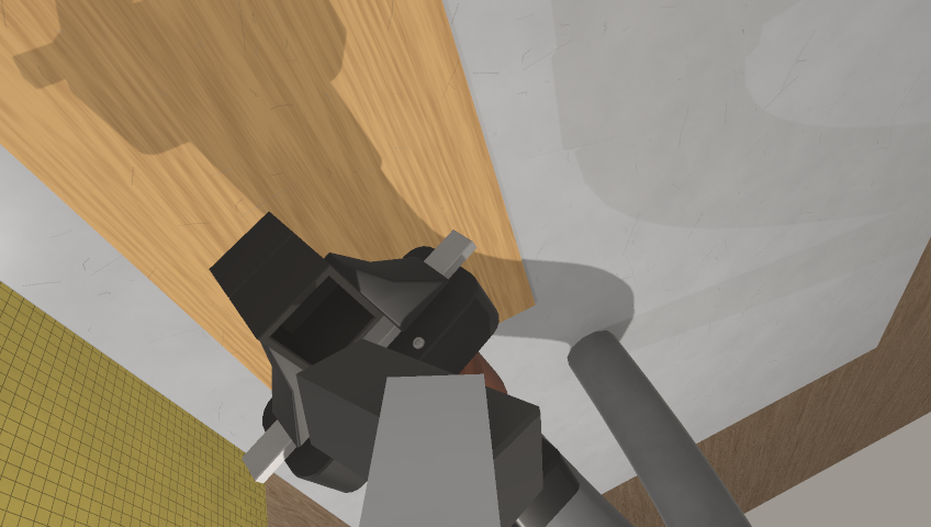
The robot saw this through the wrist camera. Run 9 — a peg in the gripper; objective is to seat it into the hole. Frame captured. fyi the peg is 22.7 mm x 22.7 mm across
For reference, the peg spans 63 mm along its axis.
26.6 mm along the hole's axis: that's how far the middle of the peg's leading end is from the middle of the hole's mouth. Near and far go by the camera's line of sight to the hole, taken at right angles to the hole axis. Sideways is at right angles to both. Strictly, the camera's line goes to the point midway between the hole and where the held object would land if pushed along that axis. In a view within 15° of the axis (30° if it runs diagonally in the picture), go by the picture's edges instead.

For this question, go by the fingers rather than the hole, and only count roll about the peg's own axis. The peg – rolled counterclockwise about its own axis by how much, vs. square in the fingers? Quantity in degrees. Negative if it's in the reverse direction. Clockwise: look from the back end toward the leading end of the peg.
0
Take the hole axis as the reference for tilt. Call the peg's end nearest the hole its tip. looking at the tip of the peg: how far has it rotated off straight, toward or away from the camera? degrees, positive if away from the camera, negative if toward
+2°
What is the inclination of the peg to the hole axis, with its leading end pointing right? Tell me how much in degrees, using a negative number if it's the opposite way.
-16
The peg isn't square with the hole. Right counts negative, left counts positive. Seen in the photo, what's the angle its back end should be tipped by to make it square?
16°
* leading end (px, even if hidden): (335, 389)
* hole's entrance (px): (326, 326)
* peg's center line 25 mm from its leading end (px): (395, 419)
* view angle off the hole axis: 38°
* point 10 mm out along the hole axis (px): (339, 340)
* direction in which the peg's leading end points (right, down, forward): [-0.77, -0.16, 0.62]
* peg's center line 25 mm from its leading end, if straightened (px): (377, 442)
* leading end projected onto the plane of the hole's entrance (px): (300, 344)
